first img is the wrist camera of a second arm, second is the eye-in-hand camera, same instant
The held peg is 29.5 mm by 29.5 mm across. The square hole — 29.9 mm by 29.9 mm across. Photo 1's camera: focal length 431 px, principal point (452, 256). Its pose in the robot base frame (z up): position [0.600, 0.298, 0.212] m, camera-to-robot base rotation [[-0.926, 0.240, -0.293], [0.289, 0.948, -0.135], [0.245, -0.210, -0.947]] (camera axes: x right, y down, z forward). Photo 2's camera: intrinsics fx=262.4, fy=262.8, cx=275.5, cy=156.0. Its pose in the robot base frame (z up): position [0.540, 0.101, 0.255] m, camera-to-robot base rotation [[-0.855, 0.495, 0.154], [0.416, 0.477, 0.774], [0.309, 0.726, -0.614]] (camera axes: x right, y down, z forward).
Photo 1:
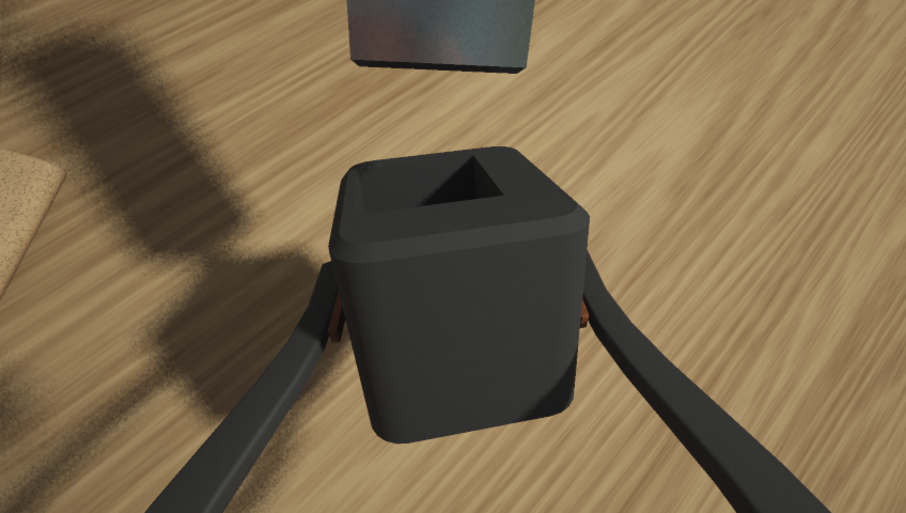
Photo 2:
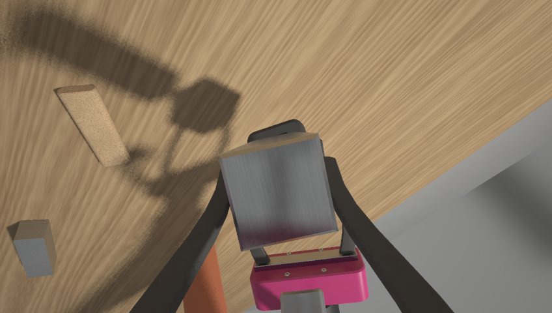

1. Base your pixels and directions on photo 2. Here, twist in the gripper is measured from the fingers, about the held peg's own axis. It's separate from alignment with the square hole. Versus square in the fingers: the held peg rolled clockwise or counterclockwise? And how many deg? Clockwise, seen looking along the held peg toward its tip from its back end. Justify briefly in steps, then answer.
Across its tip, its midline runs from (259, 160) to (296, 152)
Square in the fingers, that would run from (259, 157) to (296, 155)
So it's rolled about 10° counterclockwise
Final answer: 10 degrees counterclockwise
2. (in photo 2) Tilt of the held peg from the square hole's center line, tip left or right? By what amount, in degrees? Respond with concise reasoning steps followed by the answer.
Tip at (277, 156)
50 mm back along its center line: (278, 165)
If it were straight, that would be at (266, 164)
The difference has a component of 11.8 px right
At about 1.85 px/mm, that's 11.8 / 1.85 = 6.4 mm
Its back end leans asin(6.4 / 50) = 7° that way, so its tip points left
Final answer: 7 degrees left
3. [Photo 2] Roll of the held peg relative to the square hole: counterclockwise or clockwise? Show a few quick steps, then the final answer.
Across its tip, its midline runs from (259, 160) to (296, 152)
Matched to the square hole, that would run from (259, 162) to (295, 150)
So it's rolled about 6° clockwise
Final answer: clockwise
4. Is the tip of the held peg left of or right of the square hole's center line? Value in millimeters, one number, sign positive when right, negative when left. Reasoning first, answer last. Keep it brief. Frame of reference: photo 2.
Tip at (277, 156), square hole at (274, 155)
Gap along the axis ≈ 24.5 mm
Pushed straight in, it lands at (281, 153)
Its miss has a component of 6.5 px right
Scale that way ≈ 1.22 px/mm
Offset = 6.5 / 1.22 = 5.3 mm
Final answer: 5.3
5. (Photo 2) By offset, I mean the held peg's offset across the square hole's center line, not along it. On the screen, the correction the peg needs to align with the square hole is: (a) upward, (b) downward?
(b) downward
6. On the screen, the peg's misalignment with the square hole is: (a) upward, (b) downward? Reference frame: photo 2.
(a) upward
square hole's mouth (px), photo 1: (422, 180)
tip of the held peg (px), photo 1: (436, 60)
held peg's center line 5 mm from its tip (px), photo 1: (437, 31)
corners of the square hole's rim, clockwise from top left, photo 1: (357, 169), (473, 155), (504, 195), (353, 215)
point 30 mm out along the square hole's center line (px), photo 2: (269, 158)
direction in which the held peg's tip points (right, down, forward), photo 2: [0.00, -0.10, 1.00]
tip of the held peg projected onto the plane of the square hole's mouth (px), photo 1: (446, 178)
